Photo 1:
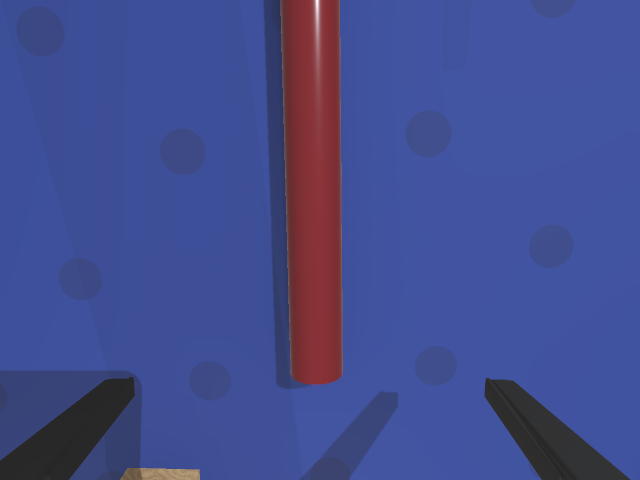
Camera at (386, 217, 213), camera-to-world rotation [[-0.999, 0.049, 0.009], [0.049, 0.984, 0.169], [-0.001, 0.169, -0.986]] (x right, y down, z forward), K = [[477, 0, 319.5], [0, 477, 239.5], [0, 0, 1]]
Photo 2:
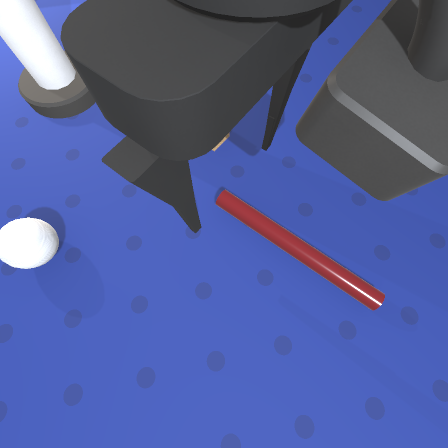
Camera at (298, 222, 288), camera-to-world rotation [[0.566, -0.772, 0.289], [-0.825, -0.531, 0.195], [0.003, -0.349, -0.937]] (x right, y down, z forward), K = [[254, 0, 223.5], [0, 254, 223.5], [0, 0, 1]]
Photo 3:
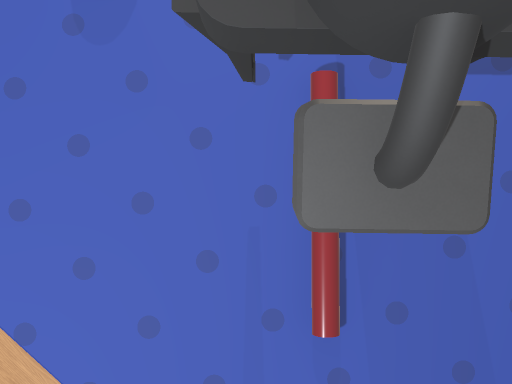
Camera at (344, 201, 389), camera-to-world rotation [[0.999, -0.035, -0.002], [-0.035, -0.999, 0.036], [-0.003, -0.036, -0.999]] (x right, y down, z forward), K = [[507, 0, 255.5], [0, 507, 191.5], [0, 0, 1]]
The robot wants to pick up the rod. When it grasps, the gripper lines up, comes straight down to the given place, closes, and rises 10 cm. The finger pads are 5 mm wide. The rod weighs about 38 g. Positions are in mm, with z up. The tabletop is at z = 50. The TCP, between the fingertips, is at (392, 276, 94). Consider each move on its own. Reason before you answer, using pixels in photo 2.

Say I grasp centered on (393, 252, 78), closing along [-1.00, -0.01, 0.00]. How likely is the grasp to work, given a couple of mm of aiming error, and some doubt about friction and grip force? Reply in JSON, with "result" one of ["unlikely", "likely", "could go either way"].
Open fingertips: (226, 247) and (280, 169)
Their height above the table: 28 mm
Way in: clear.
Between the pads: nothing. They close 10 mm short of it.
Answer: {"result": "unlikely"}

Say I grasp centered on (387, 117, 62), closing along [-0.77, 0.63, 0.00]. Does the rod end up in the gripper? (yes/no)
Open fingertips: (334, 317) and (431, 286)
Their height above the table: 12 mm
Way in: clear.
The fingers overlap it by 6 mm from their tips.
They only catch its edge, so the first finger pushes it aside.
Answer: no

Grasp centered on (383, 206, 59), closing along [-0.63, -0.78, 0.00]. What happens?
Open fingertips: (272, 205) and (309, 298)
Their height above the table: 9 mm
Way in: clear.
The fingers overlap it by 9 mm from their tips.
They meet a corner or a slope.
That's too steep for friction to hold.
Answer: It slips out of the fingers as they lift.

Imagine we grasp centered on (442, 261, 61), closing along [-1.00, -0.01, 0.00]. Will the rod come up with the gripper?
Open fingertips: (246, 207) and (292, 142)
Their height above the table: 11 mm
Way in: a finger hits the rod at (242, 207).
Answer: No.

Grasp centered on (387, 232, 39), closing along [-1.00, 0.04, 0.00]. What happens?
Open fingertips: (237, 273) and (288, 204)
Their height above the table: -11 mm
Way in: a finger hits the table at (235, 270).
Answer: A finger hits the table on the way in.
